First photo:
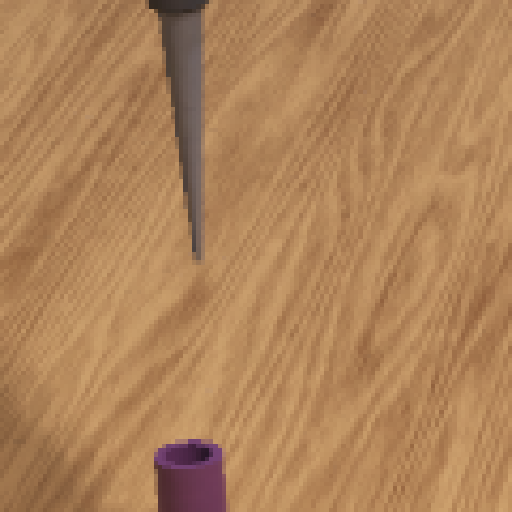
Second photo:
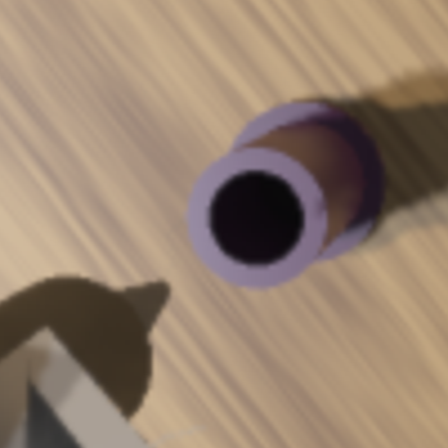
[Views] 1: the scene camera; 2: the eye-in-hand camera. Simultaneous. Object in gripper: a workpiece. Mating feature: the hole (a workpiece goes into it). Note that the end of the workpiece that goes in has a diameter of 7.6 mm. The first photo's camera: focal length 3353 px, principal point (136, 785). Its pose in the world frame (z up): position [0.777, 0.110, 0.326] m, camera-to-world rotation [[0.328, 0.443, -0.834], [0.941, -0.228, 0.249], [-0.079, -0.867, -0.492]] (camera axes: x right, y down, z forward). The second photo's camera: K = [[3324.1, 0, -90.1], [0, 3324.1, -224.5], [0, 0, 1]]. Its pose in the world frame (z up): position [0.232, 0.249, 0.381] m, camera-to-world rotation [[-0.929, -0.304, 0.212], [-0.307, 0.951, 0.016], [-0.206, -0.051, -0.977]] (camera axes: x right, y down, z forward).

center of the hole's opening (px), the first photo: (188, 454)
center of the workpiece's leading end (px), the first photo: (198, 261)
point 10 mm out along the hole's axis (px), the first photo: (184, 402)
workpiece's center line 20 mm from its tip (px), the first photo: (190, 150)
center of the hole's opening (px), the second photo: (256, 218)
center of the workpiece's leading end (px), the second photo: (161, 290)
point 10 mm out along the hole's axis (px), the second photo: (244, 227)
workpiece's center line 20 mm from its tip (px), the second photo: (125, 317)
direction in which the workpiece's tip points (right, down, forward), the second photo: [0.21, 0.05, 0.98]
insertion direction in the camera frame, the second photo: [0.21, 0.05, 0.98]
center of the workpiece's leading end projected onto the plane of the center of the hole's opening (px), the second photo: (216, 249)
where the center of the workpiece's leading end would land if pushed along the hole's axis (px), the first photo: (213, 455)
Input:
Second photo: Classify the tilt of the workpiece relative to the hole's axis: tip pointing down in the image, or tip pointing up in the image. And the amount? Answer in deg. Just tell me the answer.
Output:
0°
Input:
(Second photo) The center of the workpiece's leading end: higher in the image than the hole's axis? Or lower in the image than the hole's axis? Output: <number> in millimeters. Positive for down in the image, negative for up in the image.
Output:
3
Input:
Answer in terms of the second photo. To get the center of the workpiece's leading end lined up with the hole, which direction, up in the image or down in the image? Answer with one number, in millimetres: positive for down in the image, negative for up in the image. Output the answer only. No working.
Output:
-3
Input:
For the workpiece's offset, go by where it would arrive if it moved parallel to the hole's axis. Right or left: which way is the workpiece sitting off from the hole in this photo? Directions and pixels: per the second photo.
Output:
left
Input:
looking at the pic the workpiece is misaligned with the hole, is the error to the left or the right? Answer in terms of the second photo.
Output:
to the left
